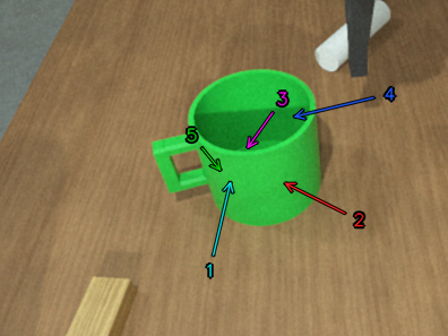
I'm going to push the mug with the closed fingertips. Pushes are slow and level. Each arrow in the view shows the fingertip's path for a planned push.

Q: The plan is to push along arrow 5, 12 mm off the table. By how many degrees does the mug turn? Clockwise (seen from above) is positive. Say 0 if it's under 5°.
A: -24
